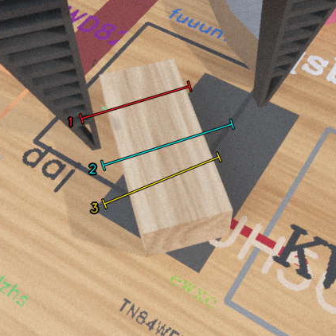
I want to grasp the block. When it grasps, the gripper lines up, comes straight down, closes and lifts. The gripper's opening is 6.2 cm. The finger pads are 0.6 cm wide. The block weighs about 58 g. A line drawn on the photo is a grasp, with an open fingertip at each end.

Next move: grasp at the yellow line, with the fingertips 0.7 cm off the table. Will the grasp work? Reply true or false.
true
